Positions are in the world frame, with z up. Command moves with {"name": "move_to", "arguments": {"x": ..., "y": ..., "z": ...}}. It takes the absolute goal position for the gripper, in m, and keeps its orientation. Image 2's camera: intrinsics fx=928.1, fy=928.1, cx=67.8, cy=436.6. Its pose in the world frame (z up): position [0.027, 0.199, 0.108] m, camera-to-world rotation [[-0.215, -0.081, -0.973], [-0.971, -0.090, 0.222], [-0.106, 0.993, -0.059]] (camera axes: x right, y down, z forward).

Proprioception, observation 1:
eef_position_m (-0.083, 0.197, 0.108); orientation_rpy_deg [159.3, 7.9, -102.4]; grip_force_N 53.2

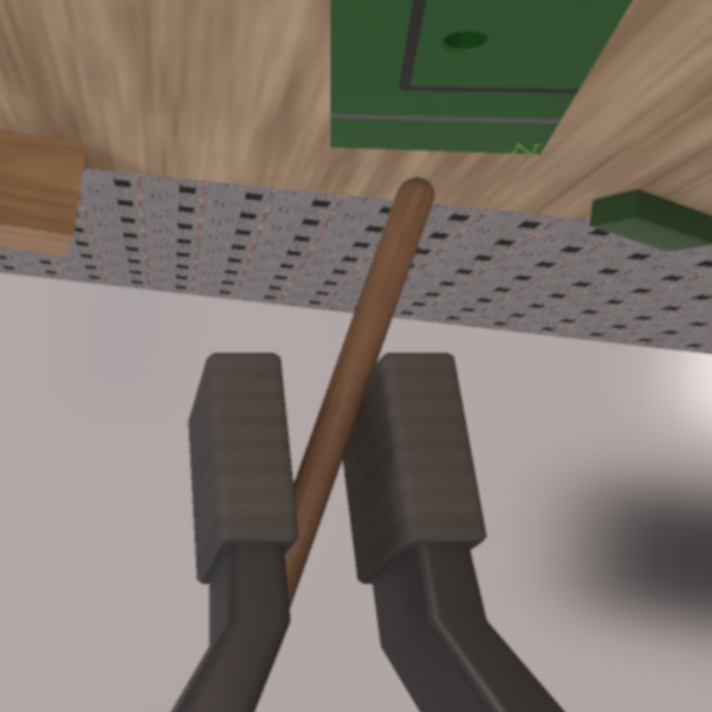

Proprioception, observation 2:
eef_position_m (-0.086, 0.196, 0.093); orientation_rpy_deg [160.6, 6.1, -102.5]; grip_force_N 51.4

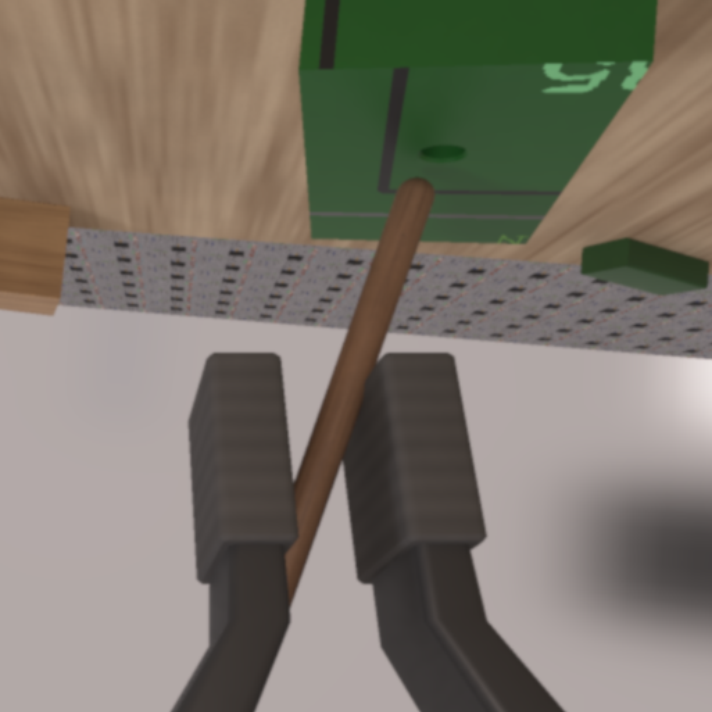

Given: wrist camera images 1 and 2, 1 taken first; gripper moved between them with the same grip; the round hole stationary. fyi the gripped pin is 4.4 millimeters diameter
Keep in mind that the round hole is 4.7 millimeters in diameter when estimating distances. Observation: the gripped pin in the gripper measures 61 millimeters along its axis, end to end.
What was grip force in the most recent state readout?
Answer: 51.4 N
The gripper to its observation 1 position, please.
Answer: {"name": "move_to", "arguments": {"x": -0.083, "y": 0.197, "z": 0.108}}
